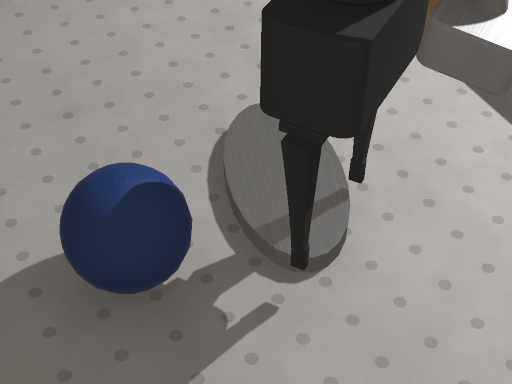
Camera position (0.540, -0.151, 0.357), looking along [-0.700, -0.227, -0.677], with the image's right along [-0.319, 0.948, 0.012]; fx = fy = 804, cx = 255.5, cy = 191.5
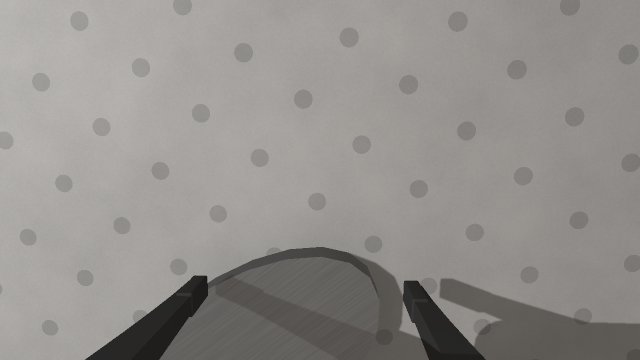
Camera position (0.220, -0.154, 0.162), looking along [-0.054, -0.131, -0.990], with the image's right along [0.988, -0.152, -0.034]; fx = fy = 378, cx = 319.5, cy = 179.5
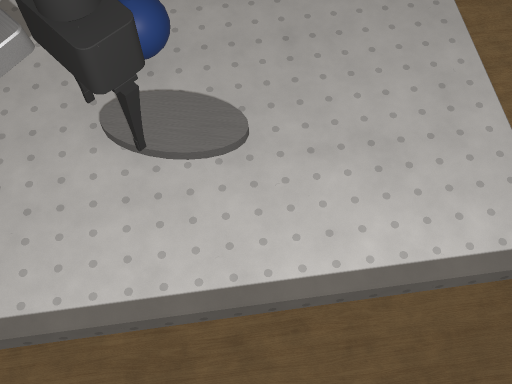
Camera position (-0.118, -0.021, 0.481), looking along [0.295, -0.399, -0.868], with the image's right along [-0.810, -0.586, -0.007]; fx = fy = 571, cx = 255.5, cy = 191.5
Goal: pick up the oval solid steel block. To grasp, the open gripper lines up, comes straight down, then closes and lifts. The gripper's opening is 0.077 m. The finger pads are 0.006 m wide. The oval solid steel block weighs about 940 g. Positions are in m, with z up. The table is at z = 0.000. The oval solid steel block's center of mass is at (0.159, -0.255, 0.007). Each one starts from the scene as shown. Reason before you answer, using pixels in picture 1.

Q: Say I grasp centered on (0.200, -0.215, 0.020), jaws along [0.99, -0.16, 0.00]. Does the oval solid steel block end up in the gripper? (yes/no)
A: Open fingertips: (301, 261) and (354, 182)
Their height above the table: 0.020 m
Way in: clear.
Between the pads: nothing. They close 0.007 m short of it.
Answer: no

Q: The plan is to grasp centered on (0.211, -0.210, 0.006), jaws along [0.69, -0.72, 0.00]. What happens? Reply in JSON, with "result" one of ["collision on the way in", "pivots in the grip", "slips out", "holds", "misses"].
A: Open fingertips: (272, 271) and (384, 232)
Their height above the table: 0.006 m
Way in: clear.
The fingers overlap it by 0.008 m from their tips.
They meet a corner or a slope.
That's too steep for friction to hold.
Answer: {"result": "slips out"}
